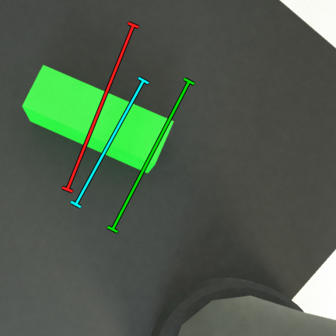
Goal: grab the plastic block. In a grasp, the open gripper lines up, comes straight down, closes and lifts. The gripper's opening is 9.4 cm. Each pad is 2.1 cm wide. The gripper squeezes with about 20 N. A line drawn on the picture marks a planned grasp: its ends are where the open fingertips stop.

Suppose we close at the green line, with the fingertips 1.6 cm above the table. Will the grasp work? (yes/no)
yes
